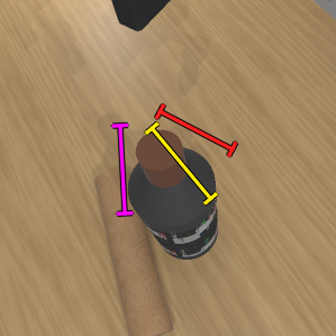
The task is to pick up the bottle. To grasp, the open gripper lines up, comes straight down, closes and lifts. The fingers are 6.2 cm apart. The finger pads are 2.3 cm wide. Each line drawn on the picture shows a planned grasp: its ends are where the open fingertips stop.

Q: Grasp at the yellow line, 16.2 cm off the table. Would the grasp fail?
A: No.
